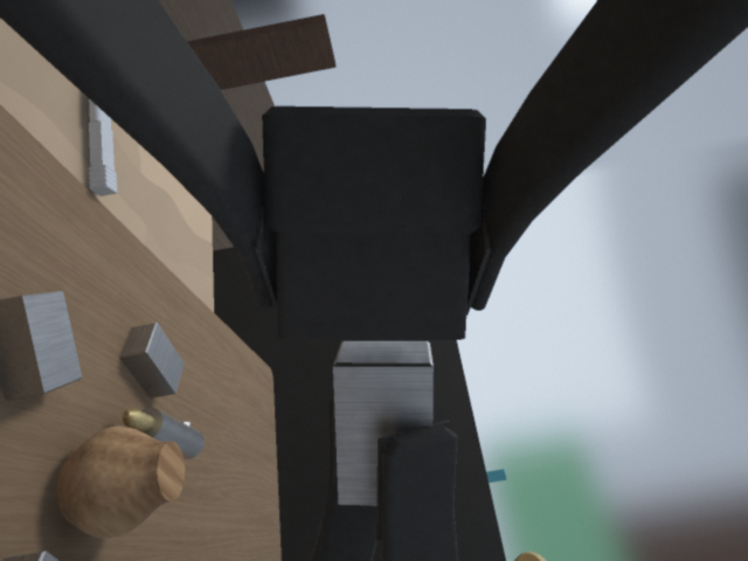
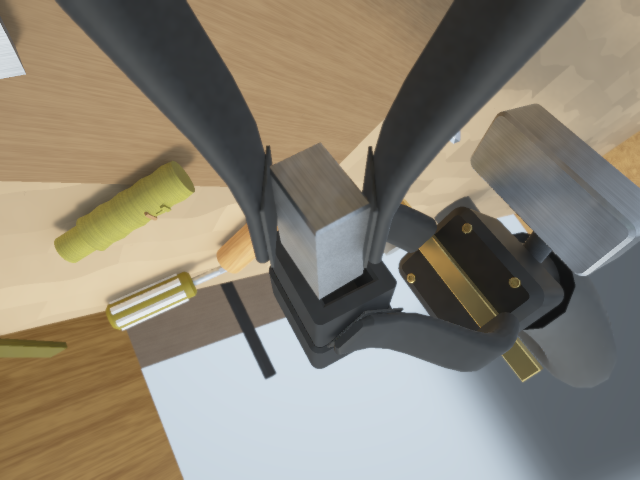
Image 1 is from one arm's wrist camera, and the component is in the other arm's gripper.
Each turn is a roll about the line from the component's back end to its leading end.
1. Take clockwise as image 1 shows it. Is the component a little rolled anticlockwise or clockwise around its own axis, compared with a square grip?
clockwise
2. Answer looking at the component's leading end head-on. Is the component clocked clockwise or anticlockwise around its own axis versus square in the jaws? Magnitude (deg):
clockwise, 32 degrees
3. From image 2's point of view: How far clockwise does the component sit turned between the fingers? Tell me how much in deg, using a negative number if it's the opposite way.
-32
